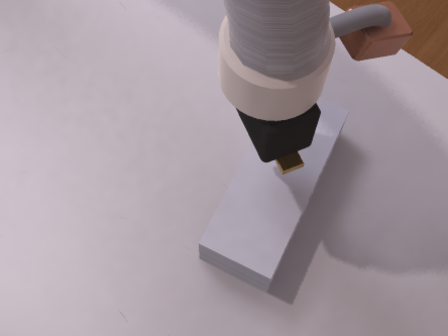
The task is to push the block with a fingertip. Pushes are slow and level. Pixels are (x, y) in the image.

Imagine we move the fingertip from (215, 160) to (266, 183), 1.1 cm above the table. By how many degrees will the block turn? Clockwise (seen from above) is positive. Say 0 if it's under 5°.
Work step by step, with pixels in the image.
In the image, it goes mostly right.
The center of mass is at (275, 183). Projected to the push's height, it's at (274, 188).
The push's line passes through the center of mass.
Pushing right, through the center of mass, slides it with almost no turn.
Answer: 0
